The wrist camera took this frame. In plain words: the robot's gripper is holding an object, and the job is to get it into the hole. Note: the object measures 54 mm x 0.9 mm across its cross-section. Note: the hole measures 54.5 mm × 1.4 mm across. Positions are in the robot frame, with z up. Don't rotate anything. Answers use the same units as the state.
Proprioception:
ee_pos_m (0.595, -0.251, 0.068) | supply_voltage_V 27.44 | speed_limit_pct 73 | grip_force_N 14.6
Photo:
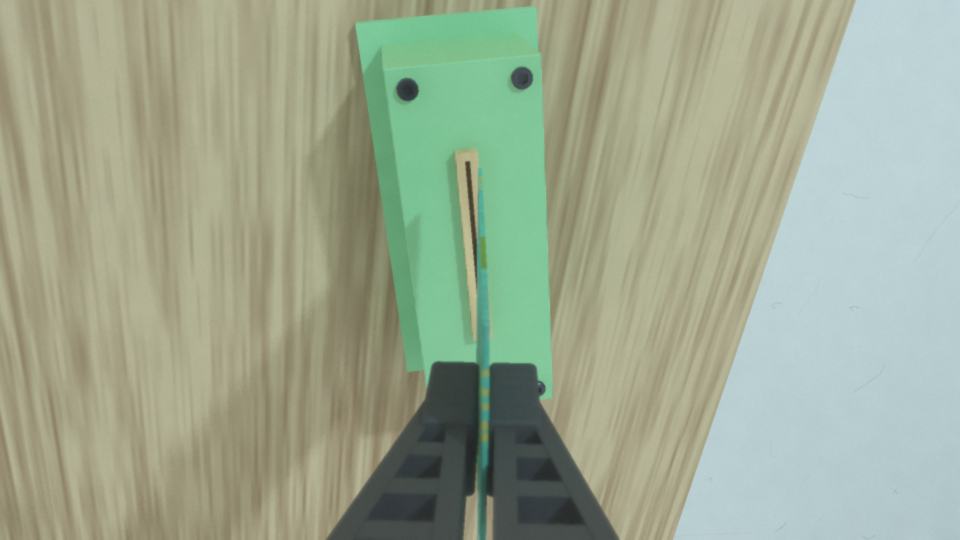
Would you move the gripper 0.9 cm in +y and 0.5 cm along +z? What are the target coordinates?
(0.595, -0.242, 0.073)
